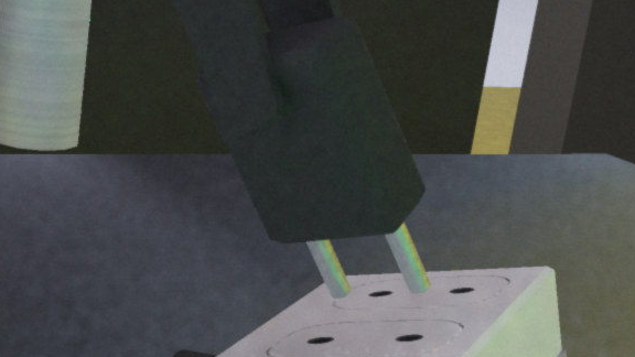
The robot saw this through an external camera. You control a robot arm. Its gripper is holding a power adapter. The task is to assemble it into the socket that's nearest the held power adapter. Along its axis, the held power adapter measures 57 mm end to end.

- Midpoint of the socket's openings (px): (364, 339)
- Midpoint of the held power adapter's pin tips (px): (380, 291)
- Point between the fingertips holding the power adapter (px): (305, 137)
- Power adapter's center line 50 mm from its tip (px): (284, 76)
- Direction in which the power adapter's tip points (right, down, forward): [0.43, 0.81, 0.39]
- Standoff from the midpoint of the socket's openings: 9.8 mm
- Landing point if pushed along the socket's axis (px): (386, 338)
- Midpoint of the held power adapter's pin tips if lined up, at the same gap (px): (358, 292)
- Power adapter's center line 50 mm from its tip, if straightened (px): (352, 44)

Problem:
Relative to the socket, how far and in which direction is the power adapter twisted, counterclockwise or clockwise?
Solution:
It's twisted 14° clockwise.

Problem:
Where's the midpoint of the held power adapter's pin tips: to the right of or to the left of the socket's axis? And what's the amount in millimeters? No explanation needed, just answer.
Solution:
Right, 4.4 mm

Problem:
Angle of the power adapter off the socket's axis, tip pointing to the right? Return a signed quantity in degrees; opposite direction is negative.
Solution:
+15

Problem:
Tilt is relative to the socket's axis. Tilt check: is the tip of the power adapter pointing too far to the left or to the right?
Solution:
right

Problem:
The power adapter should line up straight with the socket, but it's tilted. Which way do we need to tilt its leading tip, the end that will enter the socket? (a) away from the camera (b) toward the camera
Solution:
b

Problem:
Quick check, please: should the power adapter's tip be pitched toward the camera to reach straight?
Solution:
Yes
